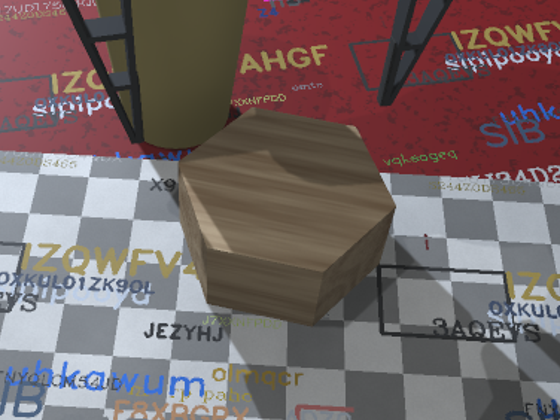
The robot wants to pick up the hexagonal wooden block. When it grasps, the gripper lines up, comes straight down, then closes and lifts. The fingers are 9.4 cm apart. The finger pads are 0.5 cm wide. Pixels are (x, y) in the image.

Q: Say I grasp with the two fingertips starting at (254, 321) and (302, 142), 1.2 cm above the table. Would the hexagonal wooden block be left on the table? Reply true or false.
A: false
